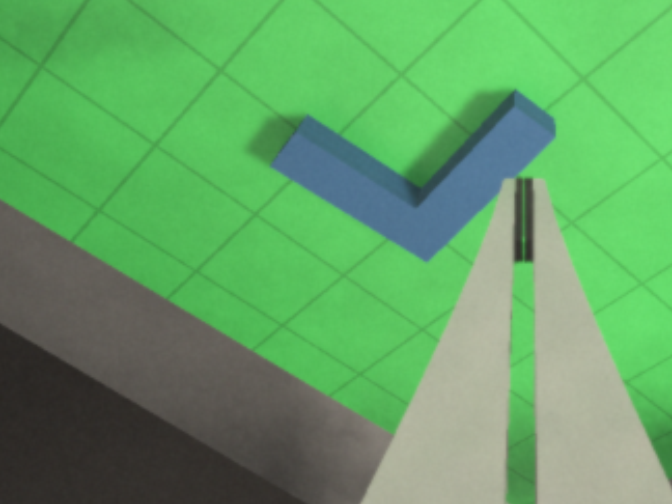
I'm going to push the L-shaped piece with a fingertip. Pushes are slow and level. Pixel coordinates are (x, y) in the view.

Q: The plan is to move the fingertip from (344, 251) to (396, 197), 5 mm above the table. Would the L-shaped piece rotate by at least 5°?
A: No.
